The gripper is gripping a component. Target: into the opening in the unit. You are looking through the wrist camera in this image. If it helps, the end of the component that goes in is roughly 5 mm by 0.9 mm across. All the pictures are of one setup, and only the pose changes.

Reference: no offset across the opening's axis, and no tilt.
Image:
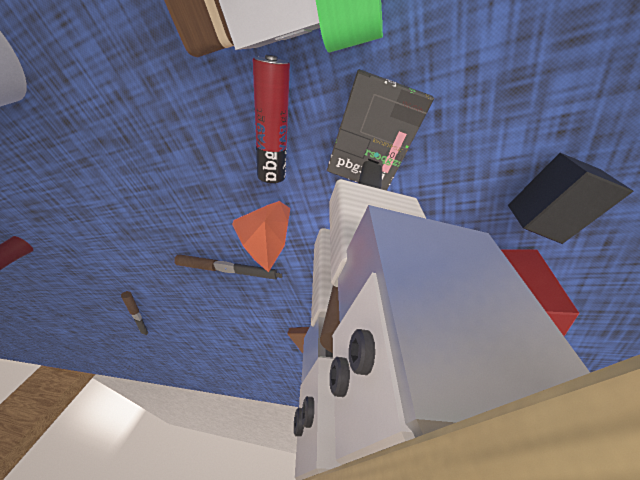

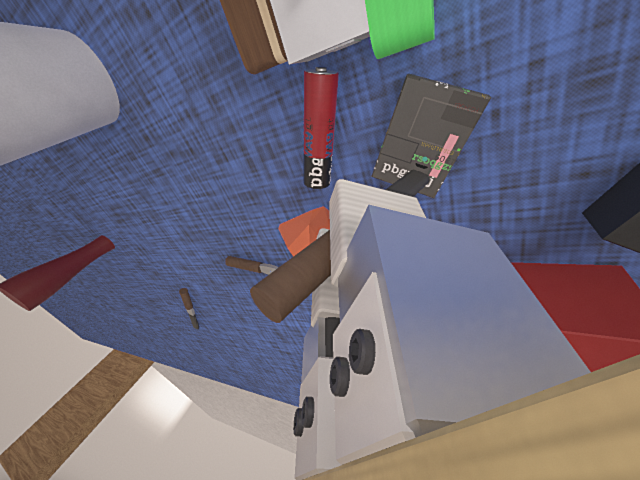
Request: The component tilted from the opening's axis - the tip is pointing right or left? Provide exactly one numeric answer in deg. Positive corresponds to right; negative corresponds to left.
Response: 17

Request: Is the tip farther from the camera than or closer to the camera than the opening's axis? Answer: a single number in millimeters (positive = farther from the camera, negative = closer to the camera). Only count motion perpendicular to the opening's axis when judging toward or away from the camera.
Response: 0.7

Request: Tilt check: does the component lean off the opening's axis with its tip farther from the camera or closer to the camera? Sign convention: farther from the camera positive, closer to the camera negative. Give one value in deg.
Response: 3
